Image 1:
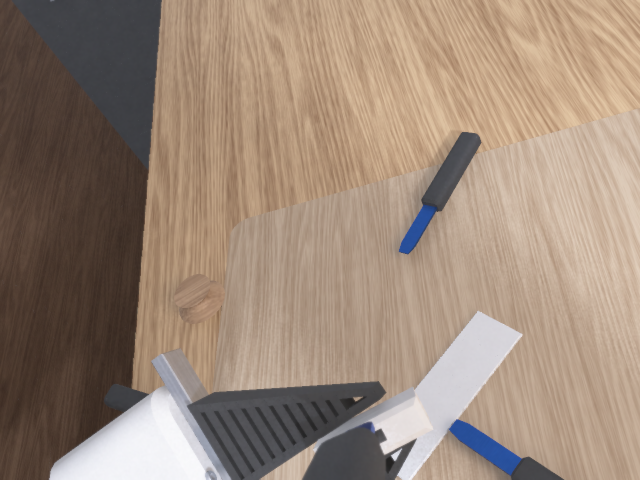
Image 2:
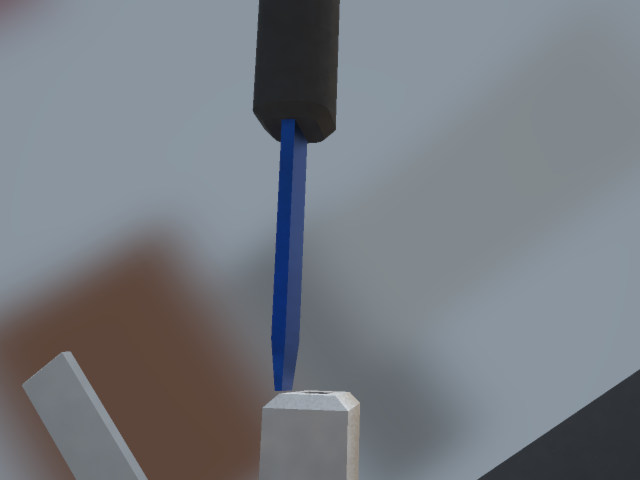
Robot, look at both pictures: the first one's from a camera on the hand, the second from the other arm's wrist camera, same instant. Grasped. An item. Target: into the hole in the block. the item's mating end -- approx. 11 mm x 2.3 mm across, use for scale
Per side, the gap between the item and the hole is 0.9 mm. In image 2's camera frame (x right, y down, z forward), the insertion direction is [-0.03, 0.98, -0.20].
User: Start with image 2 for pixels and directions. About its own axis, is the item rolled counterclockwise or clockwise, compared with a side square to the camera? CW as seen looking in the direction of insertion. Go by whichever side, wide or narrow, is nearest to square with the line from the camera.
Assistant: Clockwise
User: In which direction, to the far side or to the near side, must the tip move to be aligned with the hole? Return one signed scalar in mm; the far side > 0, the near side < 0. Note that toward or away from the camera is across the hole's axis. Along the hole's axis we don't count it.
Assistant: -1
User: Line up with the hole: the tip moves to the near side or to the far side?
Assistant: Near side
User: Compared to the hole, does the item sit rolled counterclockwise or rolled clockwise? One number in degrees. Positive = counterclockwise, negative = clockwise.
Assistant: -4
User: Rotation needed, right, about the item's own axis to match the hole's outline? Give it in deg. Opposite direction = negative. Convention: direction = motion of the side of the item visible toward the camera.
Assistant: +4
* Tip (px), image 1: (358, 427)
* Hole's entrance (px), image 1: (366, 443)
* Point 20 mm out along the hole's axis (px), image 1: (364, 456)
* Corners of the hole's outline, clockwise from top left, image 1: (345, 446), (381, 428), (387, 439), (351, 458)
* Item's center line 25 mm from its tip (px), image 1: (354, 442)
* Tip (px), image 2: (283, 390)
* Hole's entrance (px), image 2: (317, 392)
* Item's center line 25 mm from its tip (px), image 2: (290, 239)
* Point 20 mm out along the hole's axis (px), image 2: (321, 269)
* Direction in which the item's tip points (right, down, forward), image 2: [-0.03, 0.98, -0.20]
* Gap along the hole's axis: 0 mm
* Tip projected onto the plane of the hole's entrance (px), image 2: (283, 391)
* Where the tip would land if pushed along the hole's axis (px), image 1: (358, 427)
